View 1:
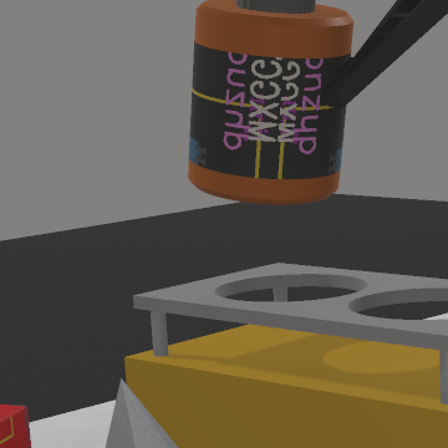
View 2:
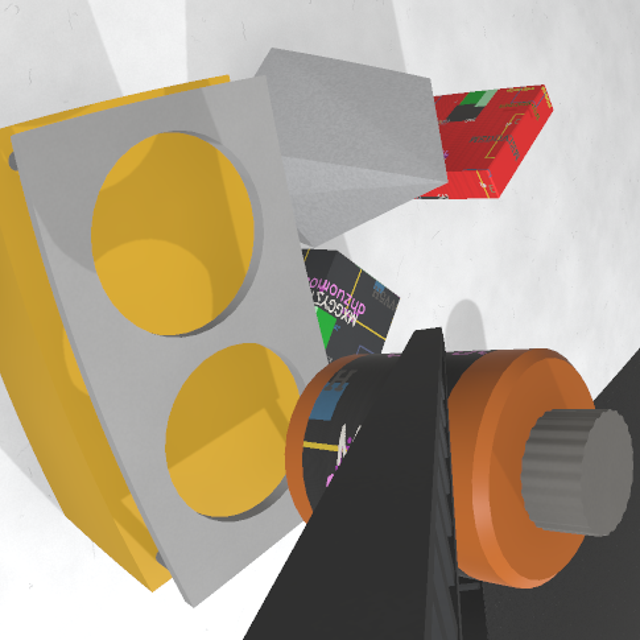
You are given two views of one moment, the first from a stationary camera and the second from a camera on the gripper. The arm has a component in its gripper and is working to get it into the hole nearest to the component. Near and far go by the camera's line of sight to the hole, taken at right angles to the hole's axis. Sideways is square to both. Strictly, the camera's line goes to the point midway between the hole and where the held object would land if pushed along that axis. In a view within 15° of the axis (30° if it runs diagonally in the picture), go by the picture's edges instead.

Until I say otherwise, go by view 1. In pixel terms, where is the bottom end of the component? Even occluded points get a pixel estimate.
[263, 187]
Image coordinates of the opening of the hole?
[290, 287]
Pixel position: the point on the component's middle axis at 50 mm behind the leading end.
[274, 24]
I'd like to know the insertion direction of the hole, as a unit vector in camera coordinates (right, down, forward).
[0.05, 0.95, 0.30]
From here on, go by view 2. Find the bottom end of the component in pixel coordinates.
[357, 450]
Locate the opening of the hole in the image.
[244, 434]
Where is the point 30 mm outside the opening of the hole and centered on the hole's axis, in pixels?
[319, 462]
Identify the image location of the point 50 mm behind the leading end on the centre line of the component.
[532, 468]
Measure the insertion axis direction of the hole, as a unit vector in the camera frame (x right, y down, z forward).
[-0.82, -0.07, 0.57]
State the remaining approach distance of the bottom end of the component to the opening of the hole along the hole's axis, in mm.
34 mm
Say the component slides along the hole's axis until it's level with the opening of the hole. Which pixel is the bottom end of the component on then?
[270, 422]
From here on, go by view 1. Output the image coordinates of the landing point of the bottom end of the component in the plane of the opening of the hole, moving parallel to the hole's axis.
[268, 291]
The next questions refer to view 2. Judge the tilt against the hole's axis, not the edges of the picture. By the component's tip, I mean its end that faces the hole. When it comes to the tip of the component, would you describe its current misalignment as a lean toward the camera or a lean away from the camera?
Away
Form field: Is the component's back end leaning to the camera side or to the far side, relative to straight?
The back end leans 6.5° to the camera side.
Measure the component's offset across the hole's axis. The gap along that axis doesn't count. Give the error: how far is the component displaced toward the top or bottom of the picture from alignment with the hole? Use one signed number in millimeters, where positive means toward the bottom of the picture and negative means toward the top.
-6 mm
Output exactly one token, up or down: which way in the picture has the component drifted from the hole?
up
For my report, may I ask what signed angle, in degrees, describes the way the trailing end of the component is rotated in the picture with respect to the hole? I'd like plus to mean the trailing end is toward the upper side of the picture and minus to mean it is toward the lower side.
+7.2°
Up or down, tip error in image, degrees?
Down 7.2°
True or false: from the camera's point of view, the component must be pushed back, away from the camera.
False
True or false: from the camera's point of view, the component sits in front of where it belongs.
False
